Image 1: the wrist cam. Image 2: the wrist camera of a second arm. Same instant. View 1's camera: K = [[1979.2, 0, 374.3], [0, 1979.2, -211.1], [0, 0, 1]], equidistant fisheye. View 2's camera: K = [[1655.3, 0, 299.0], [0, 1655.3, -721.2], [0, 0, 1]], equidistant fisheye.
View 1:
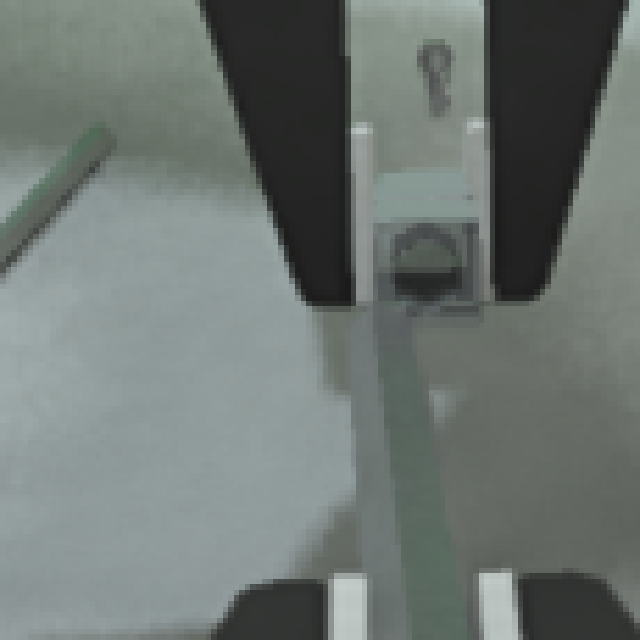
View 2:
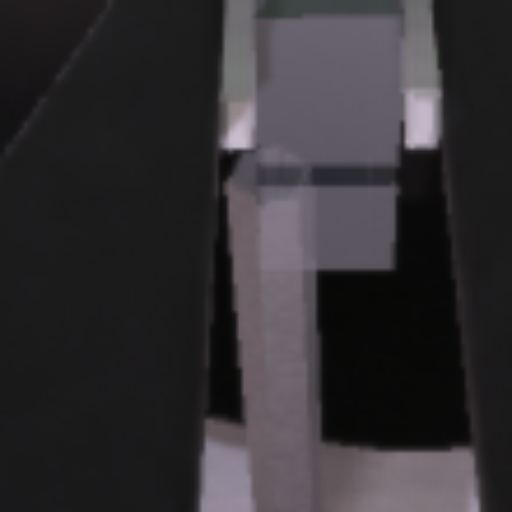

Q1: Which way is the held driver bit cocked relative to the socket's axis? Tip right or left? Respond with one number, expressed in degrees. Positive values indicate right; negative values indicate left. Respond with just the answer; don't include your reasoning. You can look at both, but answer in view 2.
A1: -1
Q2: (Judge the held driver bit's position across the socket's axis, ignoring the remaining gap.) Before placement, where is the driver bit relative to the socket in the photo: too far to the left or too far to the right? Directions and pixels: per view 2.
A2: It's too far to the left.
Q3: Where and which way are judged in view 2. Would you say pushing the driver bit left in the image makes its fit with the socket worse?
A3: Yes
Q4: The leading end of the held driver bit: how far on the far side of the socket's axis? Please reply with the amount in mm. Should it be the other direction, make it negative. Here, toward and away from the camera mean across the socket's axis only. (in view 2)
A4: 4.8
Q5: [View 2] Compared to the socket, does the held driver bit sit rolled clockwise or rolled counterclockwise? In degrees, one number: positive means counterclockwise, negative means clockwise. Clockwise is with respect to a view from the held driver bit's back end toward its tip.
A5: 17
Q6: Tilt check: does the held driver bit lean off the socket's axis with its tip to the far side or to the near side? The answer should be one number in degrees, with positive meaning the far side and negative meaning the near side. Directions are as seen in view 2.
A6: 0
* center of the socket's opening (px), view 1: (428, 276)
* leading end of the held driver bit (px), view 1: (382, 336)
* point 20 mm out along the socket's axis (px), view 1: (438, 341)
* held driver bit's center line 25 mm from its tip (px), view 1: (395, 431)
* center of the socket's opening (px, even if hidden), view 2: (325, 219)
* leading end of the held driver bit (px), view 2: (269, 170)
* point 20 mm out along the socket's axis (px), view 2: (324, 392)
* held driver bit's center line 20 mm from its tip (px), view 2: (278, 345)
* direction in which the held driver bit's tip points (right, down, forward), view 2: [-0.03, -0.96, -0.26]
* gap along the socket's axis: 0.2 mm
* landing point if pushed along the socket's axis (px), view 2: (269, 168)
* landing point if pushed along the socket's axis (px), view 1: (382, 335)
